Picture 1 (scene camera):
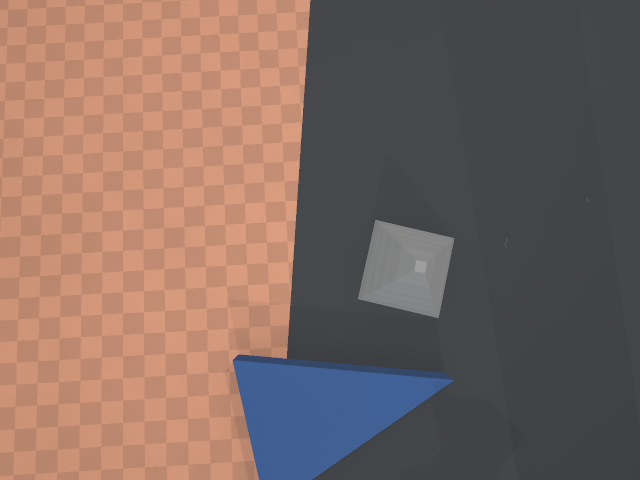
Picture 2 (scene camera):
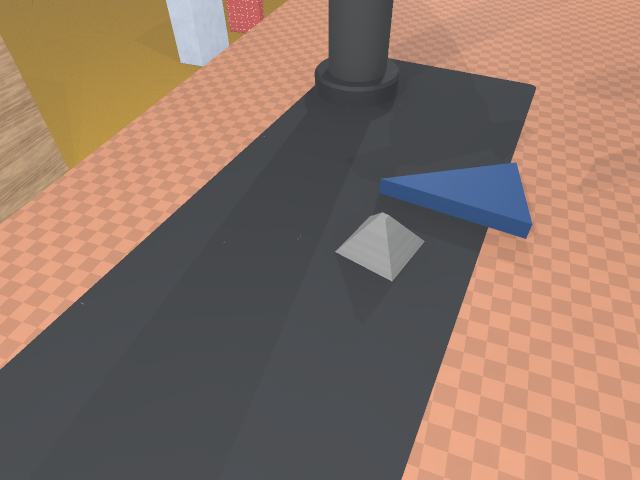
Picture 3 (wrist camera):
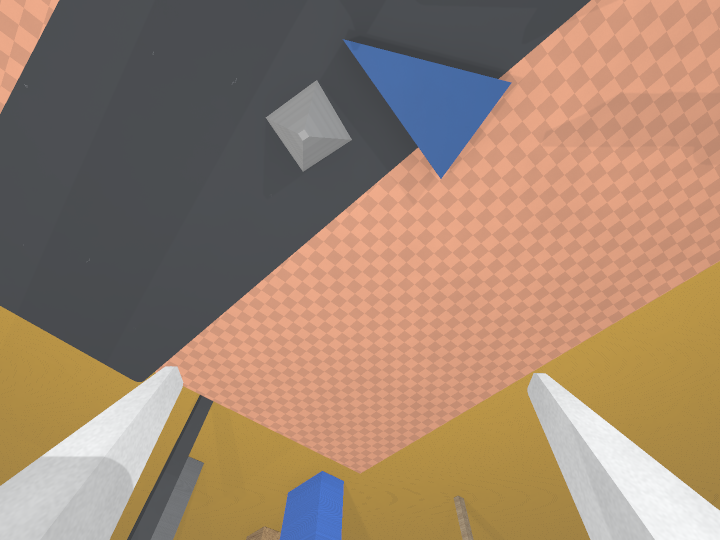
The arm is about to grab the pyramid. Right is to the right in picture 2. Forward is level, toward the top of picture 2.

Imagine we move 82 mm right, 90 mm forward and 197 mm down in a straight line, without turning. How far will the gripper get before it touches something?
About 218 mm
